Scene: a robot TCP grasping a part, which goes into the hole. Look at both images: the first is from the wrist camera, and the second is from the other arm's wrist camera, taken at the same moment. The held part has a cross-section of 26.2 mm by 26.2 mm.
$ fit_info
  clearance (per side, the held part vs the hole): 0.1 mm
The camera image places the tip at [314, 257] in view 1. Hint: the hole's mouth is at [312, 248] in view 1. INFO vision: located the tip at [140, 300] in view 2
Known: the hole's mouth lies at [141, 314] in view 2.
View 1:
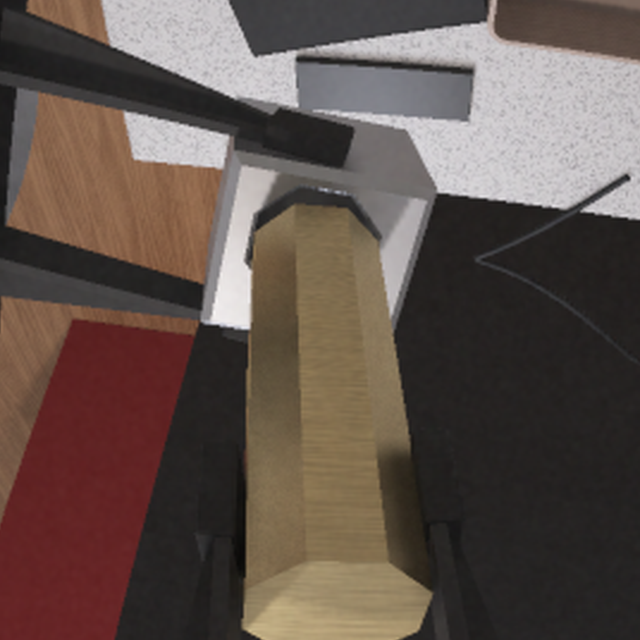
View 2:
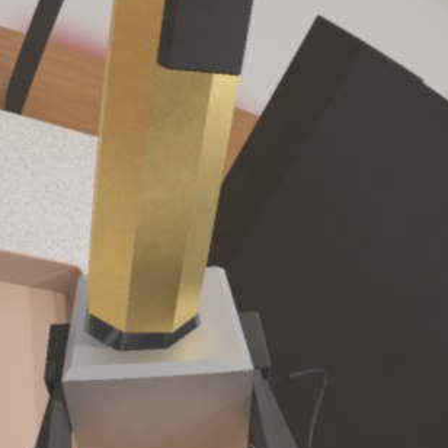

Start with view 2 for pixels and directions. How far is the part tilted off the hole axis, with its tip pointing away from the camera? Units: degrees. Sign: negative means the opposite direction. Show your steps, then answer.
If it were straight, the part would be seen about 57° from end-on
It's seen about 57° from end-on
Its back end leans 57 - 57 = 0°
=> 0
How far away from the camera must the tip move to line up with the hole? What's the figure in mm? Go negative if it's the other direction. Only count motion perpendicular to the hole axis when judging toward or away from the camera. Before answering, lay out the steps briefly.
View 2: tip at [140, 300], hole at [141, 314]
View 1: tip at [314, 257], hole at [312, 248]
Let g be the gap along the axis, d the offset away from view 2's camera, and s the offset to the right in view 2
s ≈ 0.1 mm
In view 2 it looks 3.4 mm out along the axis: 0.82 g + 0.57 d = 3.4
In view 1 it looks 0.0 mm across the axis (right is positive): 0.95 d - 0.31 s = 0.0
Solving: g = 4.1 mm, d = 0.0 mm
=> 0.0
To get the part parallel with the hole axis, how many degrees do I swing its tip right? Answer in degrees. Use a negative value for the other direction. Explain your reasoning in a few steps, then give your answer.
Tip at [140, 300]
50 mm back along its center line: [166, 97]
If it were straight, that would be at [128, 96]
The difference has a component of 38.6 px right
At about 4.81 px/mm, that's 38.6 / 4.81 = 8.0 mm
Its back end leans asin(8.0 / 50) = 9° that way, so its tip points left
=> 9
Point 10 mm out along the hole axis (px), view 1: [315, 269]
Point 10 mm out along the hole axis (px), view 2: [139, 280]
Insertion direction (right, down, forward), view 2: [0.02, 0.90, 0.45]
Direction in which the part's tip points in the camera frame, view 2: [-0.14, 0.89, 0.42]
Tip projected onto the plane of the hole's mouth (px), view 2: [142, 314]
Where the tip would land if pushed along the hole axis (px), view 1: [312, 249]
